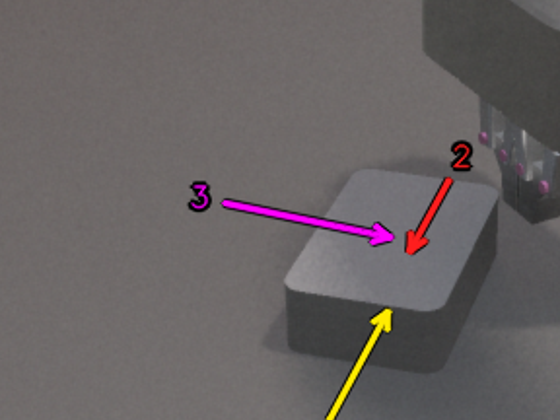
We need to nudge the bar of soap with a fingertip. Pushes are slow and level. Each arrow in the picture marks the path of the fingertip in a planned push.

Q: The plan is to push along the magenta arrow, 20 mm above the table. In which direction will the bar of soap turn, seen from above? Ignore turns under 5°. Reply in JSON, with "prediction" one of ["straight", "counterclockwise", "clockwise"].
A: {"prediction": "clockwise"}
